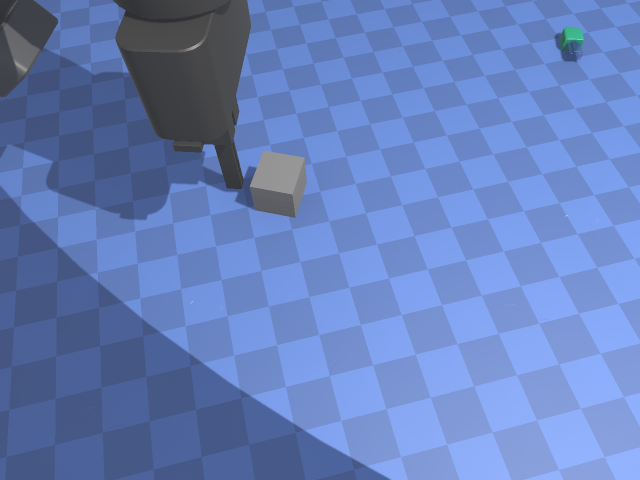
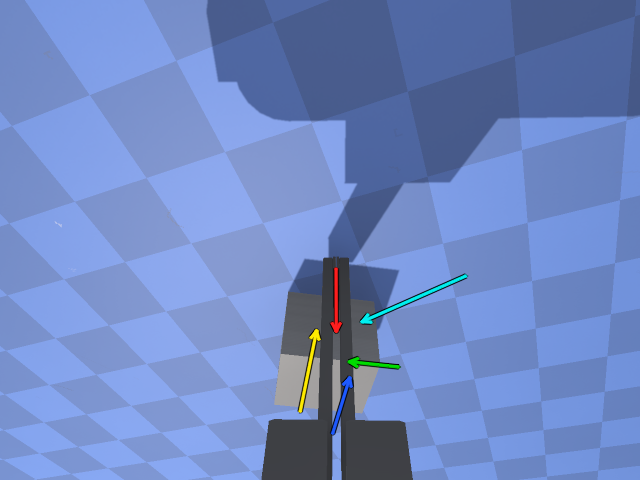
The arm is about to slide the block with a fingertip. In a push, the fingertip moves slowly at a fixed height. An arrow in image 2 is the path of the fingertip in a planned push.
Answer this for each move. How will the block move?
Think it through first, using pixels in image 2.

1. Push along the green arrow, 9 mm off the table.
Center of mass: [324, 352]
Path: [398, 366] to [349, 361]
Looking along the push, its line passes 12 mm left of the center of mass.
Pushing on the left turns it clockwise.
Answer: It slides, and turns clockwise by about 10° (seen from above).
